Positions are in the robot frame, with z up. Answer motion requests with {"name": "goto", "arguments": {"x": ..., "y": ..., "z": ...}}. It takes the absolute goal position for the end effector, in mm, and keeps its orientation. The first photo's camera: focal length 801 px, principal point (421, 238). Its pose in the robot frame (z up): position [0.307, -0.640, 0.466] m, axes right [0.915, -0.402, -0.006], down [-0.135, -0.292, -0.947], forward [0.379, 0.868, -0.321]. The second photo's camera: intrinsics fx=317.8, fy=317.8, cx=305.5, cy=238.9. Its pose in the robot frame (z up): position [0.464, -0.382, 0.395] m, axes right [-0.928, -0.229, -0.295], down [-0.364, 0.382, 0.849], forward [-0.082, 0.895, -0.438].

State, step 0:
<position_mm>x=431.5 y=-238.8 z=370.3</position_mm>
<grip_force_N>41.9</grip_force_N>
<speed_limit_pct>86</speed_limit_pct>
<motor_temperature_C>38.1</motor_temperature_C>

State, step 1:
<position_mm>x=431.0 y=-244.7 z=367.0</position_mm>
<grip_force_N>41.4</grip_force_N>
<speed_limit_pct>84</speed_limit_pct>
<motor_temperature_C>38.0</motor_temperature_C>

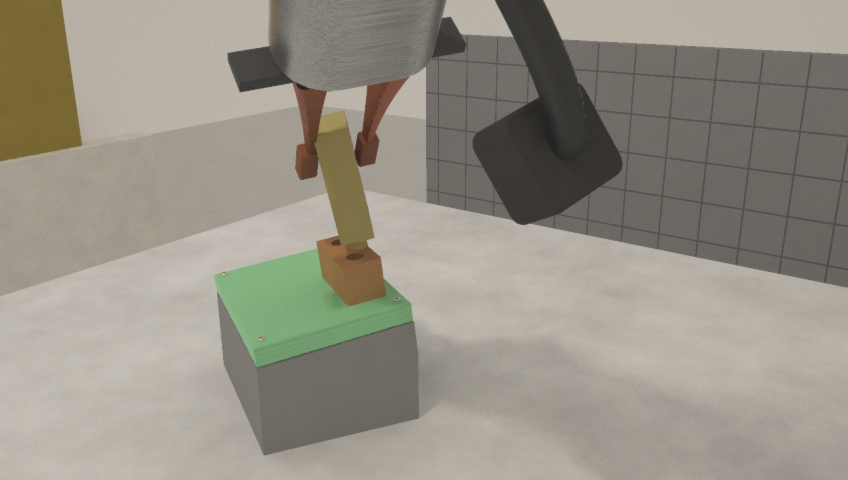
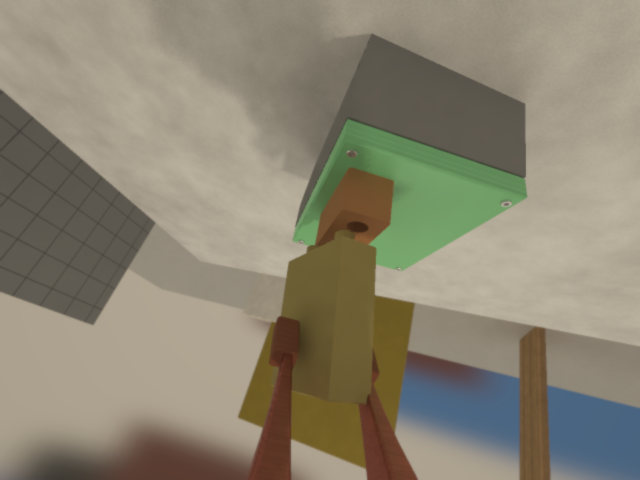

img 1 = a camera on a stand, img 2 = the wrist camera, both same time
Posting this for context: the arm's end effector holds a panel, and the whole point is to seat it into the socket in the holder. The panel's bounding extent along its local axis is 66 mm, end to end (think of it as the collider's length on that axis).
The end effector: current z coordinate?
367.0
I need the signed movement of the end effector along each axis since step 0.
x=-0.5 y=-5.9 z=-3.3
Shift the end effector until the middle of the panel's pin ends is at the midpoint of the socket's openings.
{"name": "goto", "arguments": {"x": 423.5, "y": -247.1, "z": 363.3}}
